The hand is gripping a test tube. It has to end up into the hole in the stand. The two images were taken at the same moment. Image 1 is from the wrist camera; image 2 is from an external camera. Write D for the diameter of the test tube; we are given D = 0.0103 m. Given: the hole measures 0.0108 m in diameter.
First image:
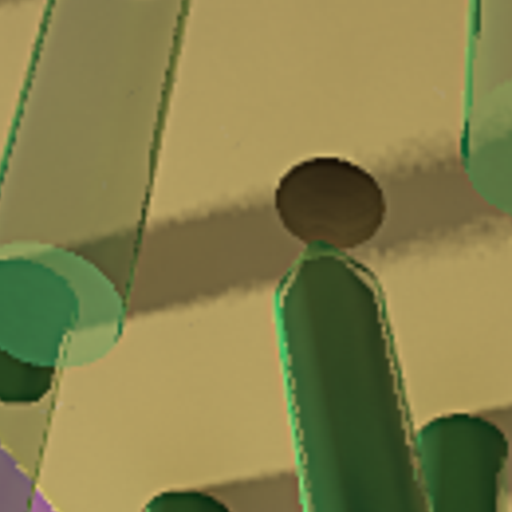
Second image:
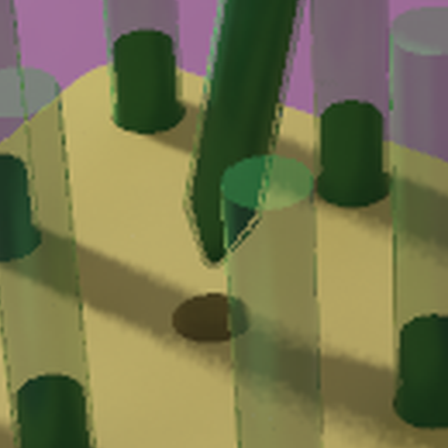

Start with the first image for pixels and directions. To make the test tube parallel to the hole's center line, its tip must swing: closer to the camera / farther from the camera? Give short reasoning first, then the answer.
Tip at (318,251)
30 mm back along its center line: (354,441)
If it were straight, that would be at (292,475)
The difference has a component of 36.1 px closer to the camera
At about 8.48 px/mm, that's 36.1 / 8.48 = 4.3 mm
Its tail end leans asin(4.3 / 30) = 8° that way, so its tip points farther from the camera
So: Closer
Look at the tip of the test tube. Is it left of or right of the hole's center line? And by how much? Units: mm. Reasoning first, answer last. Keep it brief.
Tip at (318,251), hole at (330,204)
Gap along the axis ≈ 8.5 mm
Pushed straight in, it lands at (325,196)
Its miss has a component of 6.2 px left
Scale that way ≈ 10.25 px/mm
Offset = 6.2 / 10.25 = 0.6 mm
So: Left, 0.6 mm
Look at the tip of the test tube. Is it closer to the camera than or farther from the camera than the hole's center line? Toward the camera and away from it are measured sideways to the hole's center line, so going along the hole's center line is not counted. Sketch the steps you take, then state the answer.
The first image: tip at (318,251), hole at (330,204)
The second image: tip at (212,262), hole at (211,318)
Let g be the gap along the axis, d the offset away from the first image's camera, and s the offset to the right in the first image
s ≈ -0.6 mm
In the first image it looks 4.4 mm out along the axis: 0.6 g + 0.8 d = 4.4
In the second image it looks 7.3 mm out along the axis: 0.8 g - 0.23 d - 0.56 s = 7.3
Solving: g = 8.5 mm, d = -0.8 mm
So: Closer
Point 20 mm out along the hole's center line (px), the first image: (315,340)
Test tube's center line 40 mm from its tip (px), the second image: (259,15)
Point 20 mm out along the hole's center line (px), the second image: (203,193)
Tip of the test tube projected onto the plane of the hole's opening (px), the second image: (215,313)
